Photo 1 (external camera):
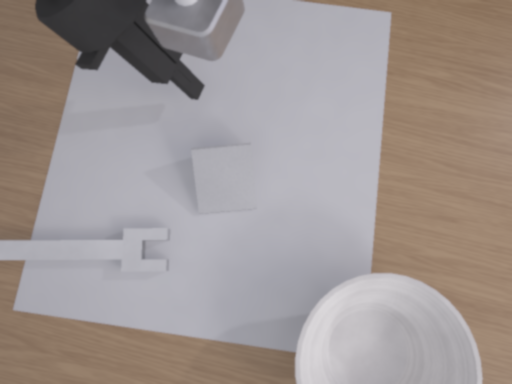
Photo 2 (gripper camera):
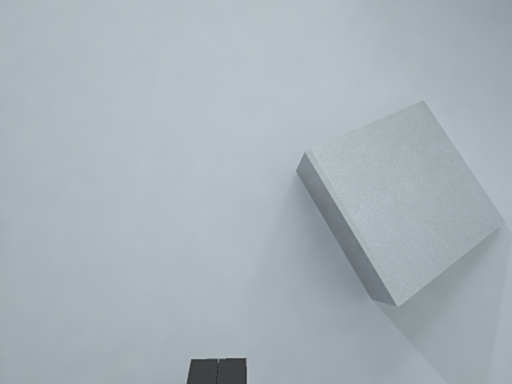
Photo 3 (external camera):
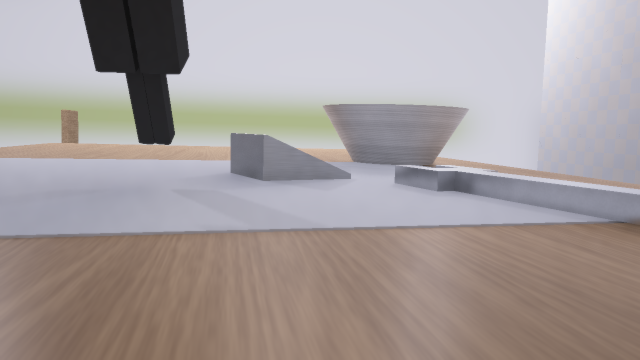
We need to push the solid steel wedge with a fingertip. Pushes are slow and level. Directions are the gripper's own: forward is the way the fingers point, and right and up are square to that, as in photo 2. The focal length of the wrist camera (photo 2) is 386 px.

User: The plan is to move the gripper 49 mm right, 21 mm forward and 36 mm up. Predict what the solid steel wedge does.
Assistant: It slides along with almost no turn.

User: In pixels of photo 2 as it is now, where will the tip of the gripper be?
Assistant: (370, 223)
